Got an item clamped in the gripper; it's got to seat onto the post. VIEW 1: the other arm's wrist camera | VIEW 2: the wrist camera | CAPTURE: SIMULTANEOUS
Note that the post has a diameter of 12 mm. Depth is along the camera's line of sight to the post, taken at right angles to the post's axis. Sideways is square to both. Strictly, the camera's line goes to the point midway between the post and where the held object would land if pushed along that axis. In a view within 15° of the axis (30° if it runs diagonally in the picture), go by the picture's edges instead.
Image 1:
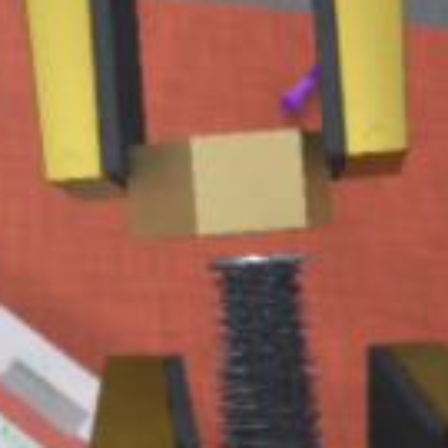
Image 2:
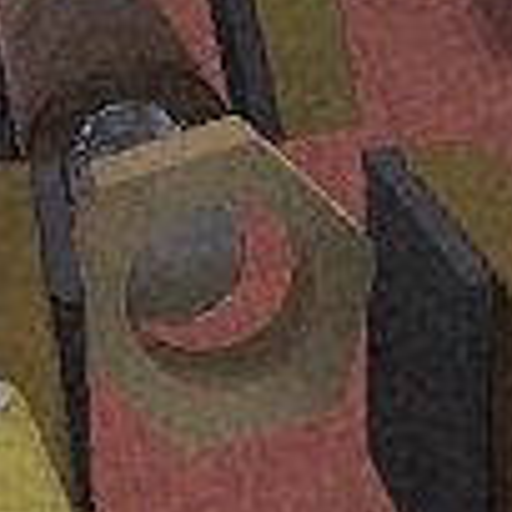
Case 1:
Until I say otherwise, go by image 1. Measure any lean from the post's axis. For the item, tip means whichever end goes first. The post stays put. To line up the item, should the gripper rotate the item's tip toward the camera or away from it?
Rotate the tip 3° toward the camera.
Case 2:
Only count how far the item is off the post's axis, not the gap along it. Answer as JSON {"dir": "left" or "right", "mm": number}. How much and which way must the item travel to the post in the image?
{"dir": "right", "mm": 2}
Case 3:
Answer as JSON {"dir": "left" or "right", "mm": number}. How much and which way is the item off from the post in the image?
{"dir": "left", "mm": 2}
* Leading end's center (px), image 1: [233, 234]
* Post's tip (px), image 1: [256, 255]
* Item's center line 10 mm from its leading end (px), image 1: [226, 142]
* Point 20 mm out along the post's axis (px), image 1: [242, 71]
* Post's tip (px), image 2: [167, 253]
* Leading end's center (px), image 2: [202, 262]
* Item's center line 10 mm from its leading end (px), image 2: [220, 296]
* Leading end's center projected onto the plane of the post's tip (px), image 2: [198, 252]
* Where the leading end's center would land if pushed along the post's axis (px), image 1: [235, 256]
